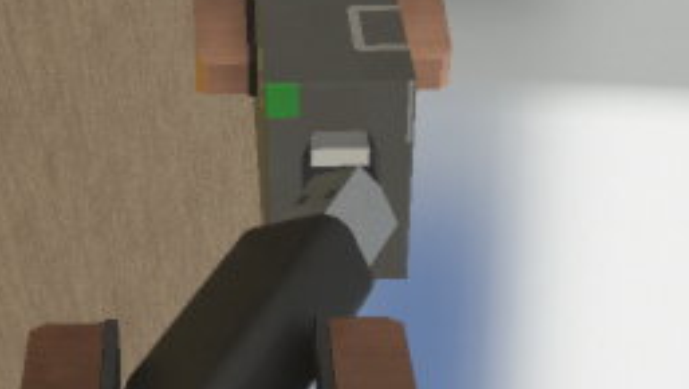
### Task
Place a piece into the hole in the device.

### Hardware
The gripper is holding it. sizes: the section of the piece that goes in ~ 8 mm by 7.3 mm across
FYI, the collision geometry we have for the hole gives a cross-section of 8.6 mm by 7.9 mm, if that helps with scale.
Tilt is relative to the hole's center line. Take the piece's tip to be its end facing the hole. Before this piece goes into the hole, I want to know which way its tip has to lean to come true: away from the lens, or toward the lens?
Toward the lens
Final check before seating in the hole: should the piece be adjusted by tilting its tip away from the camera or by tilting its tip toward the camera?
It should be adjusted by tilting its tip 5.1° toward the camera.
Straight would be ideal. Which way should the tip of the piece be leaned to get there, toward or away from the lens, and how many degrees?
Toward the lens, 5.1°
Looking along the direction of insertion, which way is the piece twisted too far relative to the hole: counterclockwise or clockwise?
counterclockwise
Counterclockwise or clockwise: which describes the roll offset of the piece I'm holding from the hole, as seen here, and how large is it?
Counterclockwise, 27.2°.
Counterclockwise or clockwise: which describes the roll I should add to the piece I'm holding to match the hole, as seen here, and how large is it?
Clockwise, 27.2°.
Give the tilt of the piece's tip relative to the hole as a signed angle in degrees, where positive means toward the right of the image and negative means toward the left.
+25.5°
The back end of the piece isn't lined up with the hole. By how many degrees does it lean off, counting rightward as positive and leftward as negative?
-25.5°
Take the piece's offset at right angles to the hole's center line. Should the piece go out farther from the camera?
Yes
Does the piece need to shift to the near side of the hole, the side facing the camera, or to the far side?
far
